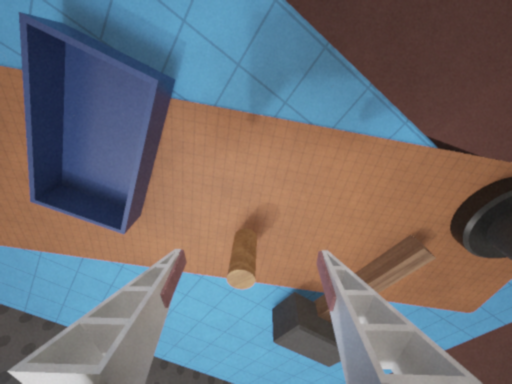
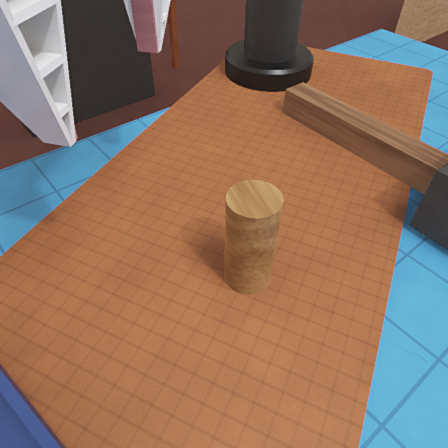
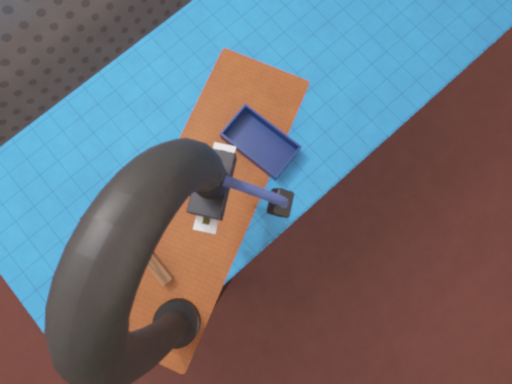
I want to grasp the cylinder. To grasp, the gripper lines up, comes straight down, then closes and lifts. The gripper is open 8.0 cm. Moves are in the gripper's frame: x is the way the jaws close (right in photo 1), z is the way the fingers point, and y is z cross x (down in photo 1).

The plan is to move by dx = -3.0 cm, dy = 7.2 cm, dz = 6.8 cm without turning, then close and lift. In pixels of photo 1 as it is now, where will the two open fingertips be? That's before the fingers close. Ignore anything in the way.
(190, 256) and (266, 257)

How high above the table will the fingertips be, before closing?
2.8 cm

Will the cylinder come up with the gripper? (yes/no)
yes
